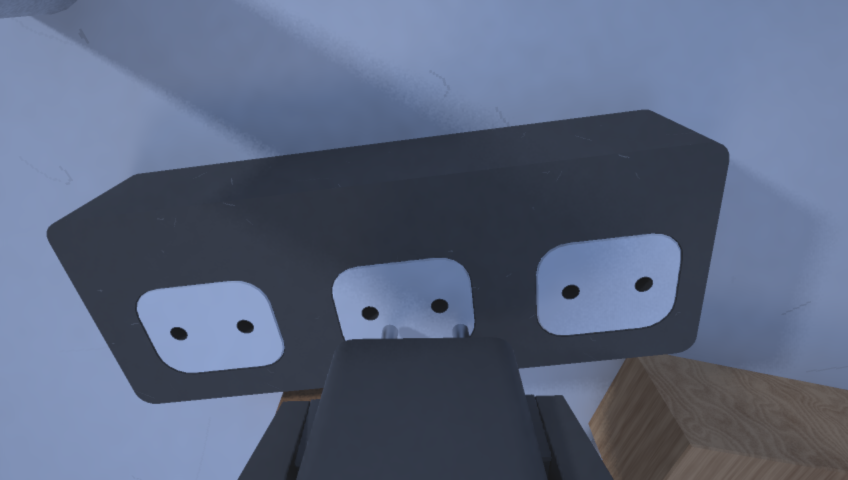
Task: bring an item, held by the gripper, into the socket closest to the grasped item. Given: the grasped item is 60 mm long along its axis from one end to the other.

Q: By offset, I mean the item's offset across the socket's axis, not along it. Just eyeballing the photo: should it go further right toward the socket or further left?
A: It should go further left.
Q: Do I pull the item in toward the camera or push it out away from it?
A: Pull it in toward the camera, 4.9 mm.
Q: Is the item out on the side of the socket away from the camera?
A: Yes
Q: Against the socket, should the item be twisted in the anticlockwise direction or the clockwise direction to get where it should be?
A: anticlockwise
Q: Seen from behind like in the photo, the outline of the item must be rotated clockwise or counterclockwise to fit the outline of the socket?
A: counterclockwise
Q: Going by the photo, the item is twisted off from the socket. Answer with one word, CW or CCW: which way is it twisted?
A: CW
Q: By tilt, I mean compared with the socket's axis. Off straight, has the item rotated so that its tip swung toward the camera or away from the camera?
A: Away from the camera
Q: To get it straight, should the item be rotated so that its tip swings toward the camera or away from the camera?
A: Toward the camera
